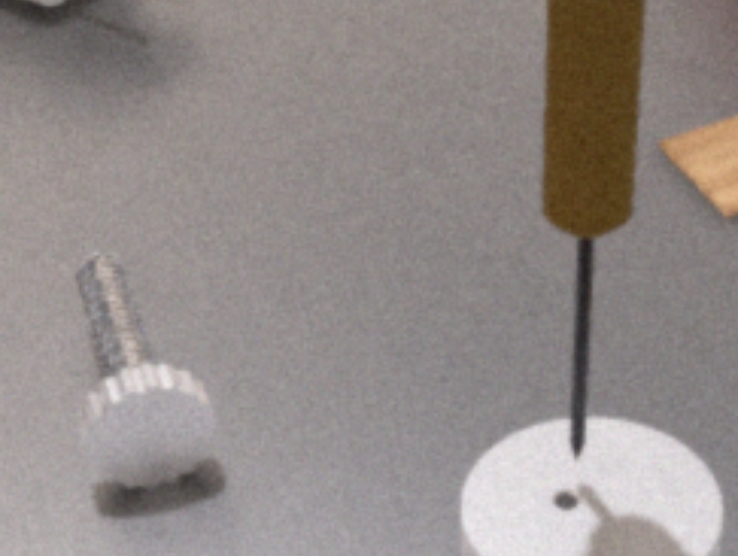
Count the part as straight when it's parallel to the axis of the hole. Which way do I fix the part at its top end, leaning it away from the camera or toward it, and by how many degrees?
Toward the camera, 2°
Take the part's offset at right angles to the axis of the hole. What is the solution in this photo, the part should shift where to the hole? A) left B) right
A
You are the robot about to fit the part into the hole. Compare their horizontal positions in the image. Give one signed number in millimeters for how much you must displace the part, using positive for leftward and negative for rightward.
+1 mm
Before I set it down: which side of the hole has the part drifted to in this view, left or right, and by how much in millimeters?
Right, 1 millimeter
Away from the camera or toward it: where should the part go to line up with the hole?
Toward it
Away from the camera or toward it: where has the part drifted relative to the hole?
Away from it
